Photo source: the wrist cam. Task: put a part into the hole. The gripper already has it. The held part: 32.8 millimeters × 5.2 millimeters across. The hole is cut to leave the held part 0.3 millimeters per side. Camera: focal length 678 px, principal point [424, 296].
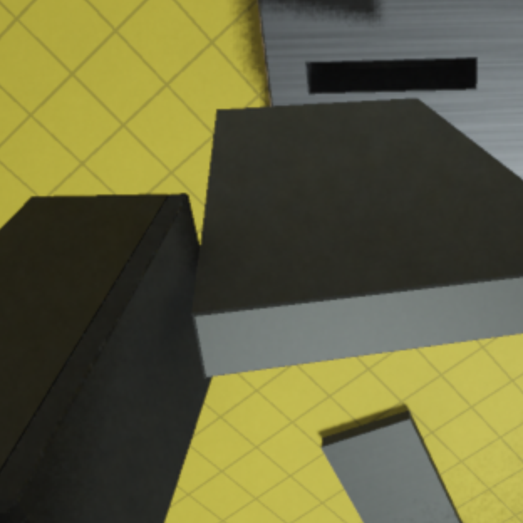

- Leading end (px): [321, 119]
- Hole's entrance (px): [392, 75]
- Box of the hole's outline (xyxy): [306, 58, 476, 93]
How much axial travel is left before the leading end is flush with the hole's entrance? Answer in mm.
Hard to tell when looking along the axis: roughly 19 to 34 mm. A side view would settle it.
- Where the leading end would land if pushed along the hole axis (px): [334, 89]
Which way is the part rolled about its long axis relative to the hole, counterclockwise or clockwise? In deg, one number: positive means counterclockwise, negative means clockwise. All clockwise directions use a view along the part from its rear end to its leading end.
-1
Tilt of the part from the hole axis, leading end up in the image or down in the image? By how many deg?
Down, 1 degree
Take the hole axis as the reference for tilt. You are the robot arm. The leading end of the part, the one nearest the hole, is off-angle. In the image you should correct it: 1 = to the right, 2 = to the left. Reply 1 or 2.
1
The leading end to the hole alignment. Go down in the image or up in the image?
Up
